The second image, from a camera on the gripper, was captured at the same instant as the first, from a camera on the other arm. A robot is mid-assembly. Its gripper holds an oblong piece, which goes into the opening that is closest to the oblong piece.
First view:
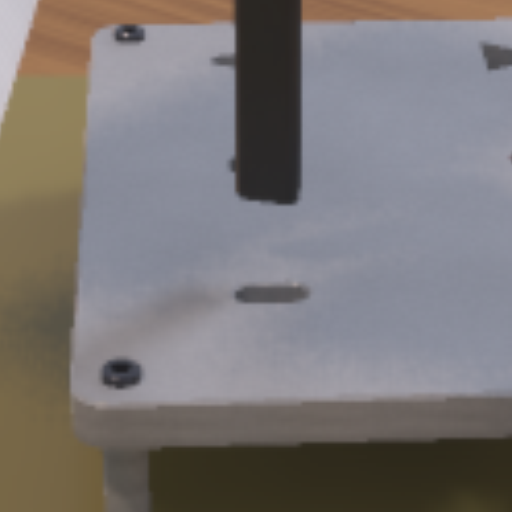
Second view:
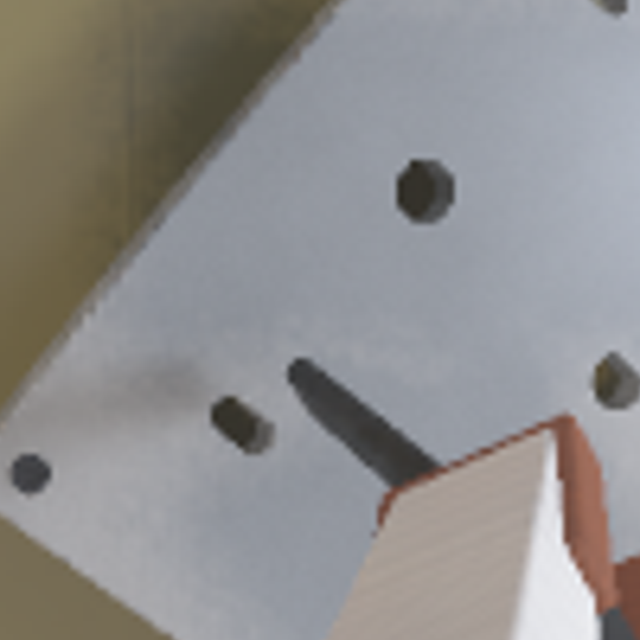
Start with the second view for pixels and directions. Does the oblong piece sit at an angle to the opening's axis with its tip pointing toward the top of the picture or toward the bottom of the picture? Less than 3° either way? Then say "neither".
up
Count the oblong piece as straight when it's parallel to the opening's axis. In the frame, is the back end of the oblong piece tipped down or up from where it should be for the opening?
down
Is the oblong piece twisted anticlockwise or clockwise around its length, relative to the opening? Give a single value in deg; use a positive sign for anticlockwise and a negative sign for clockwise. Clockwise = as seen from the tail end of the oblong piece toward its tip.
-17.0
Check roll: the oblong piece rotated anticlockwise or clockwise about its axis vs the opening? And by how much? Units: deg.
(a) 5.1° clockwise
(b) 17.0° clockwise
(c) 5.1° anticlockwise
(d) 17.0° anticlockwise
b
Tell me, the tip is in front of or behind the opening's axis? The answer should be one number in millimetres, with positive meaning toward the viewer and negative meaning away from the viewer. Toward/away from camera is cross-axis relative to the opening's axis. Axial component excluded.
-2.0
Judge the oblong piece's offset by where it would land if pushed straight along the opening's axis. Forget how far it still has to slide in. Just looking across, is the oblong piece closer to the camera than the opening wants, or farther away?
farther away
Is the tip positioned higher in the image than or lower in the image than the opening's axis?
higher
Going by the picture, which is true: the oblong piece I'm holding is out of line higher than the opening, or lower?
higher
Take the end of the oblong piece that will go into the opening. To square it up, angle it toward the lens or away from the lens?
Toward the lens
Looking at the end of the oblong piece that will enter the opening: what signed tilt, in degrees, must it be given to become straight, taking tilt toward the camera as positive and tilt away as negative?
2.0°
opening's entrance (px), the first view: (271, 292)
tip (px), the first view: (268, 194)
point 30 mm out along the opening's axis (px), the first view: (269, 48)
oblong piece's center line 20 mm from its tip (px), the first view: (268, 43)
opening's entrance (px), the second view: (242, 426)
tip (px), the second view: (310, 388)
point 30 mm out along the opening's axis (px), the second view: (346, 475)
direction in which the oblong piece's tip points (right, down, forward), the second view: [-0.40, -0.35, 0.85]
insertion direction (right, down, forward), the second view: [-0.48, -0.24, 0.84]
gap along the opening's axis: 9.0 mm
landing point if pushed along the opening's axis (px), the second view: (281, 377)
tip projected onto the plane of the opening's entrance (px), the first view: (268, 263)
